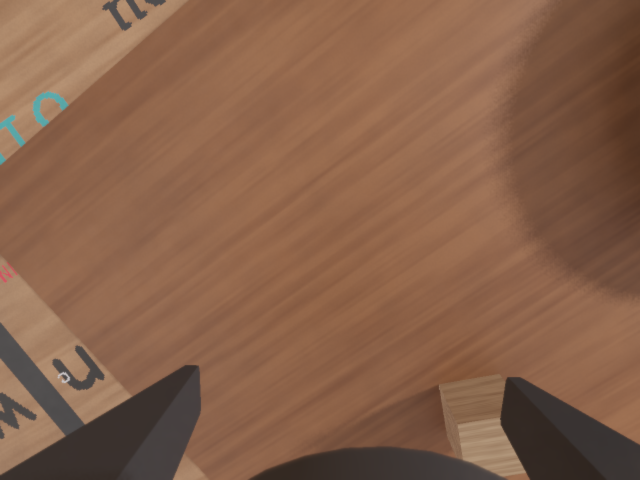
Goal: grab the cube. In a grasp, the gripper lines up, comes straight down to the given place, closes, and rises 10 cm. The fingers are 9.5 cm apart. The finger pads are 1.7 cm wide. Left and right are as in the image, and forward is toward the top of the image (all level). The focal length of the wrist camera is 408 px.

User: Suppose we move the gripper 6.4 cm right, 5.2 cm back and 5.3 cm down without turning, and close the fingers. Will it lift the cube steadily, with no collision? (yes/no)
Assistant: yes

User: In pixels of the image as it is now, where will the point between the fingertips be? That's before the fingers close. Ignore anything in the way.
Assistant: (480, 427)
